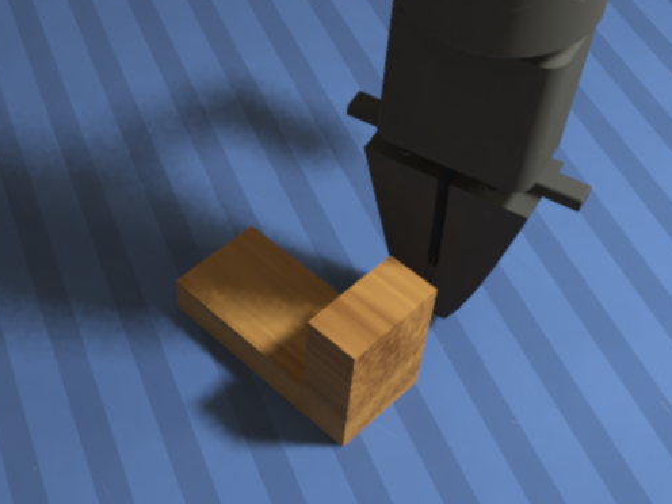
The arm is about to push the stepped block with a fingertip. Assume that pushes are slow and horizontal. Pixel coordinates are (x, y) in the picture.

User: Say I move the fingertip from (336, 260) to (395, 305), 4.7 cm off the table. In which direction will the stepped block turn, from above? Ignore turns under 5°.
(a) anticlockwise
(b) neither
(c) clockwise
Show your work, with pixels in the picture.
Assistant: In the picture, it goes mostly right.
The center of mass is at (319, 333). Projected to the push's height, it's at (323, 292).
The push's line passes above the center of mass.
Pushing right, above the center of mass, turns it clockwise.
Answer: c
